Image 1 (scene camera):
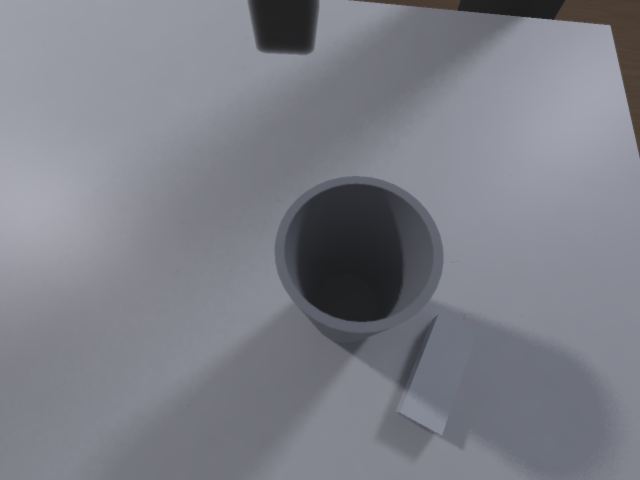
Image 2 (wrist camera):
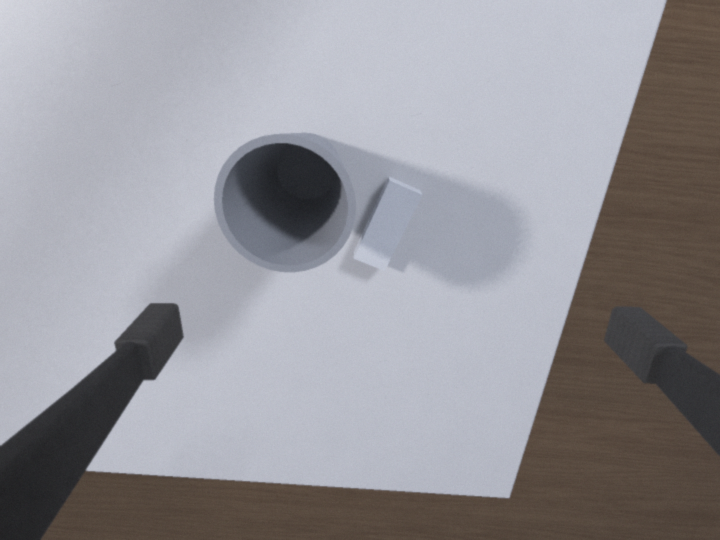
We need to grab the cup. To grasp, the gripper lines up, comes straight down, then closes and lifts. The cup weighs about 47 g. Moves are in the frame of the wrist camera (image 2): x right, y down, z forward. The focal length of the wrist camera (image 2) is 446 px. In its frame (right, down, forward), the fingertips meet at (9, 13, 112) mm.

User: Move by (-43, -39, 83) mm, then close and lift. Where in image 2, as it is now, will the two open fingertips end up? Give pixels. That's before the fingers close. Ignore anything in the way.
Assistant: (158, 208) and (403, 211)

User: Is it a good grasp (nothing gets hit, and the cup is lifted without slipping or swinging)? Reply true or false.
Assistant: true
